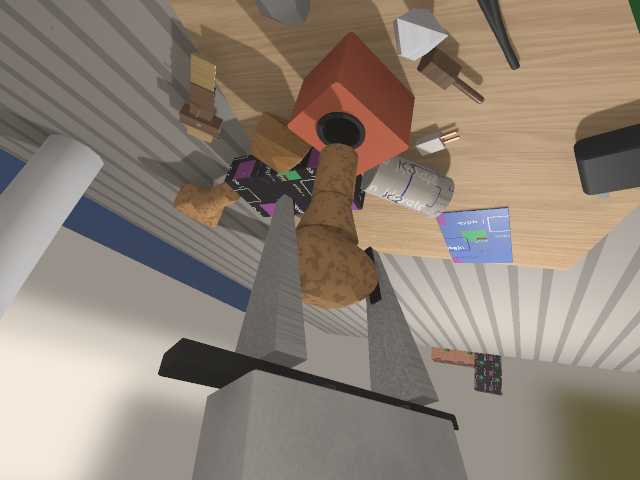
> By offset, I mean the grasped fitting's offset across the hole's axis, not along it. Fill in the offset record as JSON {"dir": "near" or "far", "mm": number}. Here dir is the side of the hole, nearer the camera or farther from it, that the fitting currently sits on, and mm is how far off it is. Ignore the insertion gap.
{"dir": "far", "mm": 2.2}

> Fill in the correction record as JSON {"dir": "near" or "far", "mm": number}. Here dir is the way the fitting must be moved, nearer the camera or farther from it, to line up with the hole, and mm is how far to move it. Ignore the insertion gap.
{"dir": "near", "mm": 2.2}

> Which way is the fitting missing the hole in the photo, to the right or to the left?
It's missing it to the right.

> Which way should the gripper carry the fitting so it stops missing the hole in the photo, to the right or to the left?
It should carry it to the left.

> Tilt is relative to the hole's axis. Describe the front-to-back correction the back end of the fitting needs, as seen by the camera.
Leaning toward the camera

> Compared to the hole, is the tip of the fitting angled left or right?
Left.
